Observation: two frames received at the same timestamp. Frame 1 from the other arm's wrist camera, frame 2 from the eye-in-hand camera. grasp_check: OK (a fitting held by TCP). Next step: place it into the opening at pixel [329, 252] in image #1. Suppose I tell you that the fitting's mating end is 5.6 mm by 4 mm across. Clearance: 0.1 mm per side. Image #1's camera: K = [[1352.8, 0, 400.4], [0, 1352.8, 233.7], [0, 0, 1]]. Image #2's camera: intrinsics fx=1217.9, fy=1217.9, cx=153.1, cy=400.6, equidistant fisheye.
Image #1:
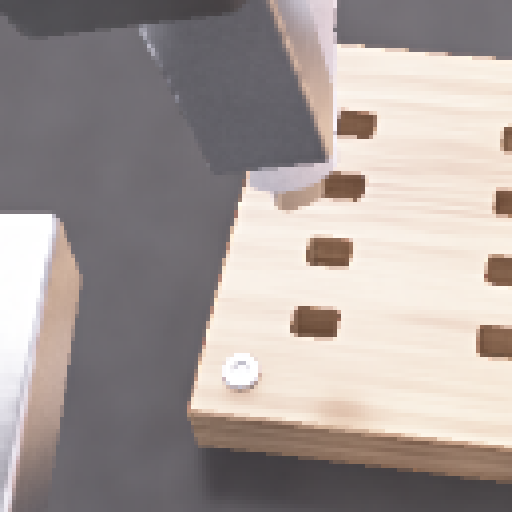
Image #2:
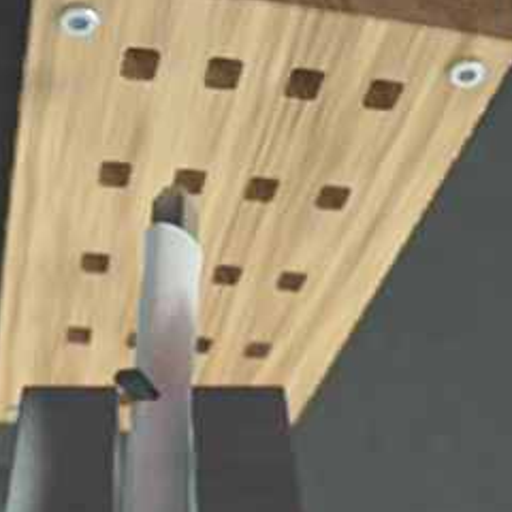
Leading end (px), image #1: (296, 200)
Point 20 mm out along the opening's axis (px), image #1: (317, 157)
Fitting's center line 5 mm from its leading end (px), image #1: (294, 176)
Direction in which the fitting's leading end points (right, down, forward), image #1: [-0.03, 0.49, 0.87]
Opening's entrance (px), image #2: (222, 74)
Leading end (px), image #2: (177, 193)
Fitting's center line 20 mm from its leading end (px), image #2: (164, 357)
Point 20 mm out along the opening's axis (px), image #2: (227, 207)
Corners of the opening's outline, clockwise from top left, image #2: (209, 56), (245, 60), (235, 91), (200, 87)
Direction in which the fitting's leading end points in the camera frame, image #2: [0.07, -0.92, 0.39]
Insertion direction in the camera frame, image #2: [0.01, -0.90, 0.44]
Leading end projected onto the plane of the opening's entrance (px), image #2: (176, 61)
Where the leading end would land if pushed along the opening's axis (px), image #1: (310, 291)

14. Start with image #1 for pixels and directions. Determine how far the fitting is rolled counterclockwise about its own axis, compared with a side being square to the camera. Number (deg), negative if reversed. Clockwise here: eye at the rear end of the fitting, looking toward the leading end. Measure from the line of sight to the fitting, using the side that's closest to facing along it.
16

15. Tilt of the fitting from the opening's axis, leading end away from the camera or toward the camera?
Away

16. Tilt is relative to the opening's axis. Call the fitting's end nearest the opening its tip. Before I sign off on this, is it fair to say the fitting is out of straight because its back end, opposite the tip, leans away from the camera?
No

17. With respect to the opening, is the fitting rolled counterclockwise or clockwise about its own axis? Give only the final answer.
Counterclockwise

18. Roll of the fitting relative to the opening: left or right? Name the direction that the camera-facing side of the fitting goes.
Right

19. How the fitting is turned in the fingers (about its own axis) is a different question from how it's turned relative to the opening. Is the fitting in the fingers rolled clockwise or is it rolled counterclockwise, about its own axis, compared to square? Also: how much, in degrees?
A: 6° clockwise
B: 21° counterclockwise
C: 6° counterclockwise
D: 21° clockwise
B

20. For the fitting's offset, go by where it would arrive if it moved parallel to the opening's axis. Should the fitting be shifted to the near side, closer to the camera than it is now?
No

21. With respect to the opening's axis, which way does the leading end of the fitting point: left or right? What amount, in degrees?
Left, 3°

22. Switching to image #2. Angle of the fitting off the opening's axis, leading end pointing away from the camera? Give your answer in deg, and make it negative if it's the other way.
-3
